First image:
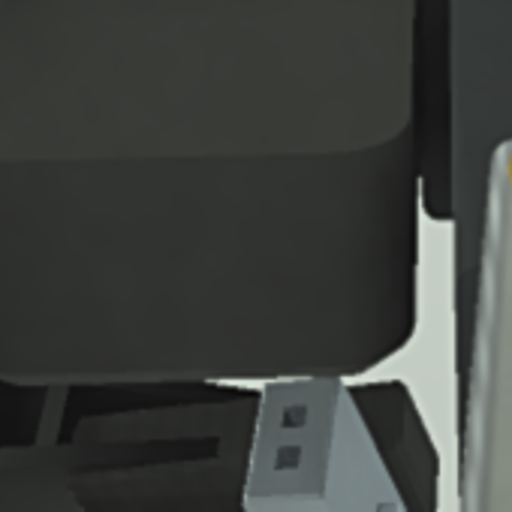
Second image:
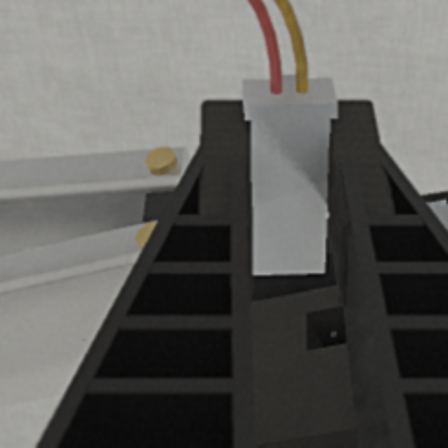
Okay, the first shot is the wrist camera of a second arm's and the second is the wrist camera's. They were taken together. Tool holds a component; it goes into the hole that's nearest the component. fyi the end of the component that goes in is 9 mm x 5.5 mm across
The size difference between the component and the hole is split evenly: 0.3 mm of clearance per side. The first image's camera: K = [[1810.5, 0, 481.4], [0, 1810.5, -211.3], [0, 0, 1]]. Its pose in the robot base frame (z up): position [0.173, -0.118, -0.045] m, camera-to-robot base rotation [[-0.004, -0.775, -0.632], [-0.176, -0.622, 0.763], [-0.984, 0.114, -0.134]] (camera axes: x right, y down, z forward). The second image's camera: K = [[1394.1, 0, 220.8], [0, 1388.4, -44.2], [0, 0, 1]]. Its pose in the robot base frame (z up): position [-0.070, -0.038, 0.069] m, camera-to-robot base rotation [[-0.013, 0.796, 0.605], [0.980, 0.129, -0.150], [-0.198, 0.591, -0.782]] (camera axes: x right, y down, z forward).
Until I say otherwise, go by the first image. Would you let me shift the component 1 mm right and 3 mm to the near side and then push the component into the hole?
No. That move goes the wrong way. Swing the component's tail end 15 deg left and 18 deg to the near side, pivoting on its tip. Twist it 7 deg clockwise, as seen from its tail end. Move the component 1 mm right and 3 mm to the far side. Then push it straight in.
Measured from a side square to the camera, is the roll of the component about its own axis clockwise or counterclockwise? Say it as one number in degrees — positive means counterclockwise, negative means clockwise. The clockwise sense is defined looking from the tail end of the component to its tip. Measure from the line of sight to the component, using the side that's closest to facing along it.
33
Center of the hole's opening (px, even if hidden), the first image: [287, 231]
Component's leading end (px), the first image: [291, 436]
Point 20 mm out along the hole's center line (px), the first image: [302, 483]
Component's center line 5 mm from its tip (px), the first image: [313, 476]
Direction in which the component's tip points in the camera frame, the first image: [-0.23, -0.76, -0.60]
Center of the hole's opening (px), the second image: [341, 324]
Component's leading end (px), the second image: [285, 261]
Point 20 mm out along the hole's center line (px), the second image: [292, 222]
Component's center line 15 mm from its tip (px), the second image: [287, 157]
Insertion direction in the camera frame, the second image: [0.34, 0.76, 0.55]
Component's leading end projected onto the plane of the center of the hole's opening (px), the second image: [319, 330]
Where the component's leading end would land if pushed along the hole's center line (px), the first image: [281, 256]
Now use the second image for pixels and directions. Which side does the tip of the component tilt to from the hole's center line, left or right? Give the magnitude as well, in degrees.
Left, 22 deg
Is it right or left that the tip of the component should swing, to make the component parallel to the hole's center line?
Right
